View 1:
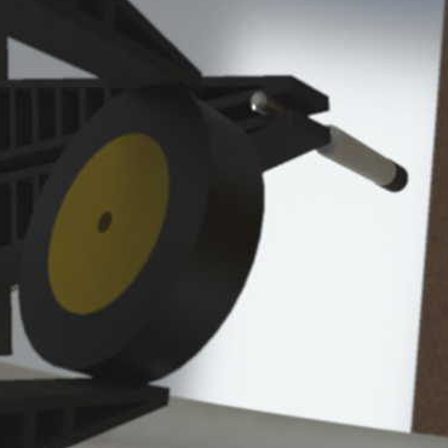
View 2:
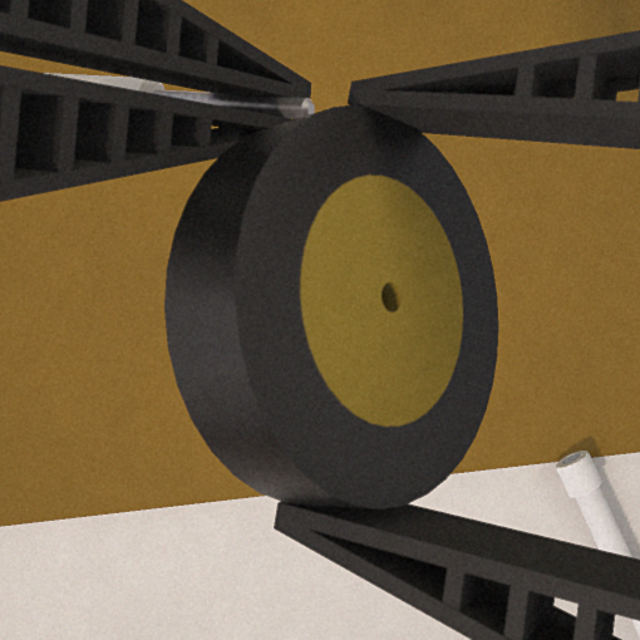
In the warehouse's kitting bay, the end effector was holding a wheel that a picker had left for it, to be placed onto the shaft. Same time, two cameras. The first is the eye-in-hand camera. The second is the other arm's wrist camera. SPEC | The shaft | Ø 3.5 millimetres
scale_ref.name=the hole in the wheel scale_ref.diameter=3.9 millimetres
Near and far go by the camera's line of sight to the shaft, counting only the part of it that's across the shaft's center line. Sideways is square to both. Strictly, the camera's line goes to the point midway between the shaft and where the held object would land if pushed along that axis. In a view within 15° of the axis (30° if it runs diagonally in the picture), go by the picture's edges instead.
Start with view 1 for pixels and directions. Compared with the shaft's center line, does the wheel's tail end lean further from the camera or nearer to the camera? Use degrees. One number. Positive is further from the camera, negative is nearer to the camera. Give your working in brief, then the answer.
If it were straight, the wheel would be seen about 38° from end-on
It's seen about 56° from end-on
Its tail end leans 56 - 38 = 18° further from the camera, so its leading end points nearer to the camera
So: 18
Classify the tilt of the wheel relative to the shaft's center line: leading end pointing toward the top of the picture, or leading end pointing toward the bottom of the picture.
down
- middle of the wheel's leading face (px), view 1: (163, 248)
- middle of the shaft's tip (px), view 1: (256, 99)
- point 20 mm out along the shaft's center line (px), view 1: (194, 64)
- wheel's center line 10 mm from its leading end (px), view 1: (118, 228)
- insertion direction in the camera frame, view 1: [0.44, 0.02, 0.90]
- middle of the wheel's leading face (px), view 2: (320, 307)
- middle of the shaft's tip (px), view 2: (311, 109)
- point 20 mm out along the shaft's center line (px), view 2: (426, 116)
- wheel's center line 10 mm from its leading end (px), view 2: (375, 299)
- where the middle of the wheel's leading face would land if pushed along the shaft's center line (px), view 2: (245, 295)
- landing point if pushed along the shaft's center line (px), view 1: (202, 255)
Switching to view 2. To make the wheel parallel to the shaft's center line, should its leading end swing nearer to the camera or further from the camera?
nearer
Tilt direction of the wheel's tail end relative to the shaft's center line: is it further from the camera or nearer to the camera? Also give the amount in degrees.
nearer, 15 degrees
